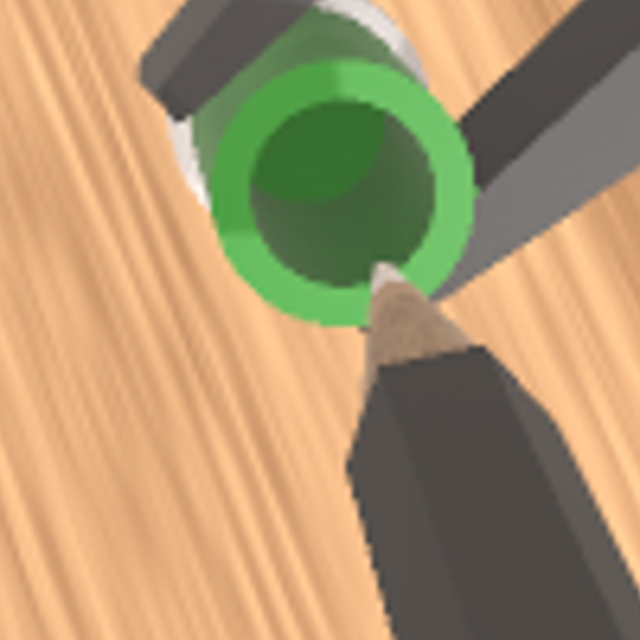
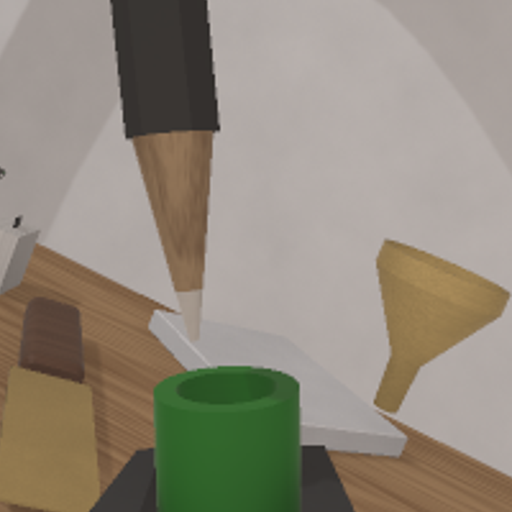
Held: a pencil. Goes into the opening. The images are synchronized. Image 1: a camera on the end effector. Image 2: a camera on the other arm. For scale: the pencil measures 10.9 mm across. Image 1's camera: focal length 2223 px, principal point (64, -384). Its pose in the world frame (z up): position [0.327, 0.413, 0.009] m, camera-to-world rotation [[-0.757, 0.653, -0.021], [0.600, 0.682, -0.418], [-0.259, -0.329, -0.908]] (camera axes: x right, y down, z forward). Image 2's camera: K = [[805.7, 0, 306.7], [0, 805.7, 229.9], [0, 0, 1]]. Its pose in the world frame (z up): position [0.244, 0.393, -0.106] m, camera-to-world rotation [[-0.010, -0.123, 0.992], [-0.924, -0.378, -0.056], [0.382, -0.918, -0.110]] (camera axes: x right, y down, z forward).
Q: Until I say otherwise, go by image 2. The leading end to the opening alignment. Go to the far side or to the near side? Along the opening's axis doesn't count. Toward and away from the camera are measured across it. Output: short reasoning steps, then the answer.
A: Image 2: leading end at (194, 340), opening at (227, 387)
Image 1: leading end at (382, 270), opening at (342, 193)
Let g be the gap along the axis, d the offset away from image 2's camera, and s the offset to the right in image 2
s ≈ -3.7 mm
In image 2 it looks 5.5 mm out along the axis: 0.95 g + 0.31 d + 0.01 s = 5.5
In image 1 it looks -0.1 mm across the axis (right is positive): -0.95 d - 0.32 s = -0.1
Solving: g = 5.4 mm, d = 1.4 mm
So: near side

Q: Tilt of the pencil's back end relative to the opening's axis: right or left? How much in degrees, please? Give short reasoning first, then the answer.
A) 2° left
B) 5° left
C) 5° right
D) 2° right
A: Leading end at (194, 340)
30 mm back along its center line: (167, 81)
If it were straight, that would be at (187, 78)
The difference has a component of 21.2 px left
At about 8.97 px/mm, that's 21.2 / 8.97 = 2.4 mm
Its back end leans asin(2.4 / 30) = 5° that way, so its leading end points right
So: B

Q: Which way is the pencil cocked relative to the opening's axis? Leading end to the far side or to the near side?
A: near side
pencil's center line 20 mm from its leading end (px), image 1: (437, 411)
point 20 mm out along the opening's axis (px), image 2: (223, 215)
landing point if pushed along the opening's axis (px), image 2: (195, 384)
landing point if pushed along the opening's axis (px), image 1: (370, 248)

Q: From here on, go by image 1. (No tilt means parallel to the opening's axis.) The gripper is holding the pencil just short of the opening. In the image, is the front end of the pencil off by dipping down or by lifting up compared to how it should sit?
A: up

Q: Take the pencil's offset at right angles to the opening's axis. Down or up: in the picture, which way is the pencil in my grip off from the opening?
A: down

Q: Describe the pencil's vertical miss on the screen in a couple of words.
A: Too far down
